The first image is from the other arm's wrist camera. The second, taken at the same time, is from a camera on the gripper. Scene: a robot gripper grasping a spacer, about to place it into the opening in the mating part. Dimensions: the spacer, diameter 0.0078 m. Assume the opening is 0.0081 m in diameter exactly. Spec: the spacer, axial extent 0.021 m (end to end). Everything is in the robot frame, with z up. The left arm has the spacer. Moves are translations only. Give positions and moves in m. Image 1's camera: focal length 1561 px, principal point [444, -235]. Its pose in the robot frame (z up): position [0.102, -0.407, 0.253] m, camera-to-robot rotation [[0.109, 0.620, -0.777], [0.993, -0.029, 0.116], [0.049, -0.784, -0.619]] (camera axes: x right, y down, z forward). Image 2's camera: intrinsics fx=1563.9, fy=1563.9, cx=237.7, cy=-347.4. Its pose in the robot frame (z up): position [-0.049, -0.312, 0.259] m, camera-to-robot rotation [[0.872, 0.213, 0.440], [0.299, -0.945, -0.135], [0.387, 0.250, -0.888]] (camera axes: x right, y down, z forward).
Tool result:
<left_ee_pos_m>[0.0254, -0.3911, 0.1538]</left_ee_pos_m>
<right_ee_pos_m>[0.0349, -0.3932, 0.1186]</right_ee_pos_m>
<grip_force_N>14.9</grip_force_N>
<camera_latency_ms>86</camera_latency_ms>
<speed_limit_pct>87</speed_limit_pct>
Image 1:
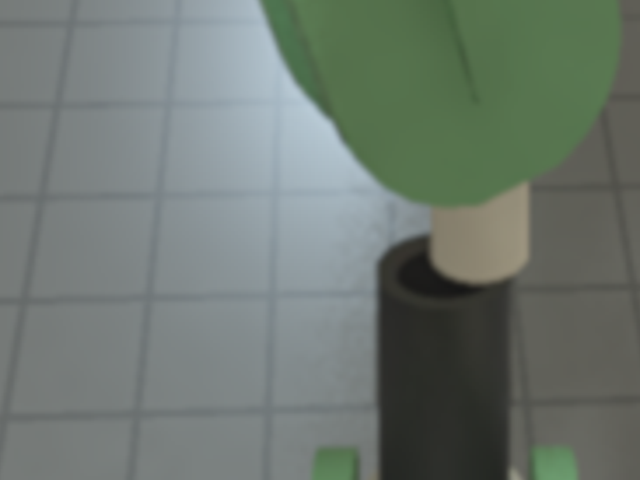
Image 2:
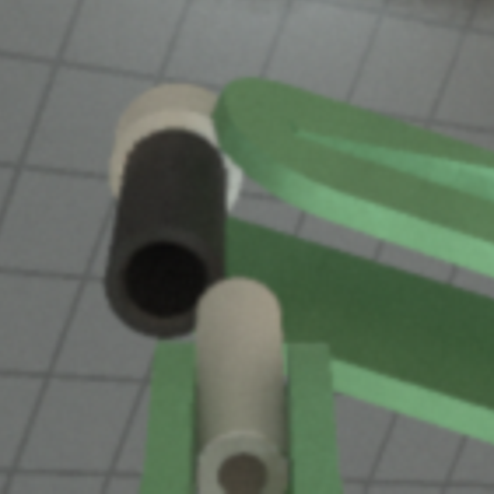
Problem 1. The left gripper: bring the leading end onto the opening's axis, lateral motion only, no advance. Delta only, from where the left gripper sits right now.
[-0.0063, -0.0021, -0.0029]
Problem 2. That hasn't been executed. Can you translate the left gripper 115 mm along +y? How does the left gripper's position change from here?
[0.0000, 0.1150, 0.0000]
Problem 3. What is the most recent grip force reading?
14.9 N
